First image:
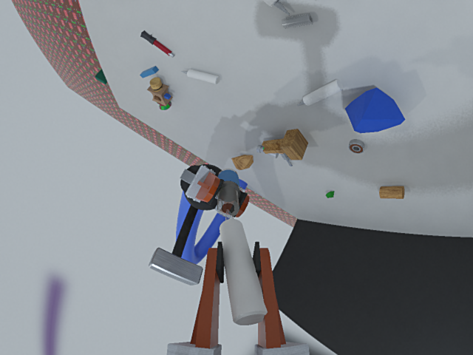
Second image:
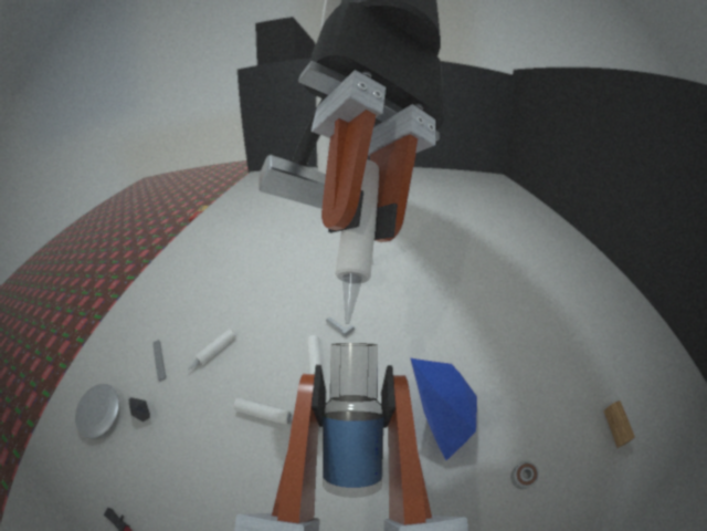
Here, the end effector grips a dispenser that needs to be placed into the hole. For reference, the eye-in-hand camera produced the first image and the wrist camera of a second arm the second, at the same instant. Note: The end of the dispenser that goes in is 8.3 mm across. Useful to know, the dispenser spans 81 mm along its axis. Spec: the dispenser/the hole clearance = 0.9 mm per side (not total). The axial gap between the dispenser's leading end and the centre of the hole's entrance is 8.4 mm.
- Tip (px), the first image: [227, 210]
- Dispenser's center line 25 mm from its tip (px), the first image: [232, 233]
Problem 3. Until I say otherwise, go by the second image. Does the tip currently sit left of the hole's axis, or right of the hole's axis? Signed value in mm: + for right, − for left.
-2.8
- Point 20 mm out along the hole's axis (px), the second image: [355, 292]
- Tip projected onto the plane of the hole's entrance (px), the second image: [346, 345]
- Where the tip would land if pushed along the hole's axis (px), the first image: [227, 203]
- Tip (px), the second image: [347, 323]
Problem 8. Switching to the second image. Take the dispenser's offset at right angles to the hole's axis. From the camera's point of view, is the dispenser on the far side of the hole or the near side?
The far side
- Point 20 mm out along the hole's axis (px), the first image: [228, 225]
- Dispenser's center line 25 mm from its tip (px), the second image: [354, 264]
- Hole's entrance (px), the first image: [228, 208]
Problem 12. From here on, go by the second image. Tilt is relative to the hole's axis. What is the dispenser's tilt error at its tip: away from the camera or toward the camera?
The tip is off by 4° toward the camera.
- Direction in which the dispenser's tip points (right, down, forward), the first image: [-0.15, -0.42, 0.90]
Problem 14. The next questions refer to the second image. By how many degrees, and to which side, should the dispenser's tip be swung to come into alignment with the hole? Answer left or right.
5 degrees, right
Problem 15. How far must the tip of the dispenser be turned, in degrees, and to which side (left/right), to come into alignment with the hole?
5 degrees, right
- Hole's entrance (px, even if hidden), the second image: [354, 344]
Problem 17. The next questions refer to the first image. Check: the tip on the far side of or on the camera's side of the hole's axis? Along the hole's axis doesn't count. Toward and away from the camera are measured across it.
Camera's side
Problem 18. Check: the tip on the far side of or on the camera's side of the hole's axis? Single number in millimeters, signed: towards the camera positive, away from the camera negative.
4.6
